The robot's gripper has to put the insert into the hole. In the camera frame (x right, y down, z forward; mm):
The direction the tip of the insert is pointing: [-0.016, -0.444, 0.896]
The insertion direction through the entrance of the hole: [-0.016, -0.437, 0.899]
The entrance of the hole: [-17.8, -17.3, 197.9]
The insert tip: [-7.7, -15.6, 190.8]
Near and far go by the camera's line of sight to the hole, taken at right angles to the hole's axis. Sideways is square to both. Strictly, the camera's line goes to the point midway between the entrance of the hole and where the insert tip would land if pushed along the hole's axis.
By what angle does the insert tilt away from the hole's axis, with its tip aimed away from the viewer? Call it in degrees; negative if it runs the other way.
-0.4

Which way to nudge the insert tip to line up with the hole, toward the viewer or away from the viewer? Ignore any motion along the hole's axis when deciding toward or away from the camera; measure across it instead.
away

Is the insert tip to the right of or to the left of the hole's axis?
right
